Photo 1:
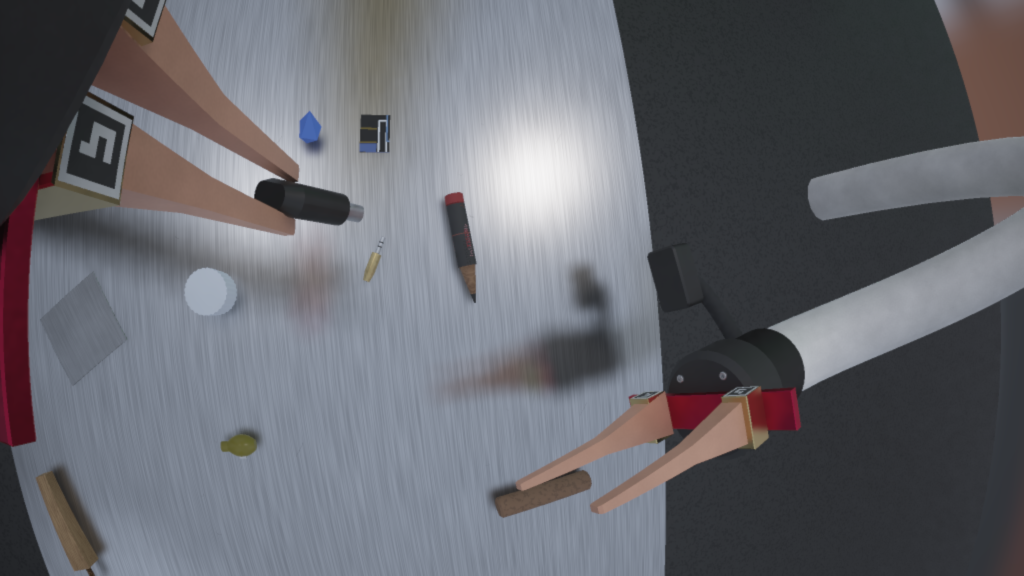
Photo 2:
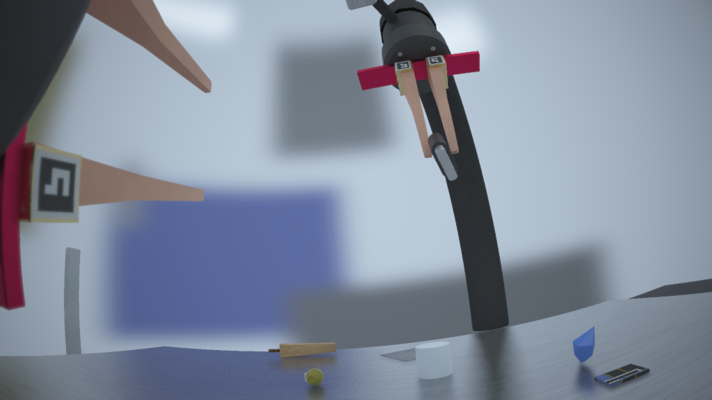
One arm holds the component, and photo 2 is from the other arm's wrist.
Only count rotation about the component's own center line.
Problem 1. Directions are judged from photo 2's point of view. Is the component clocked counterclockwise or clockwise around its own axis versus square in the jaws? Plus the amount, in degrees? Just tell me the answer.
Counterclockwise, 17.7°
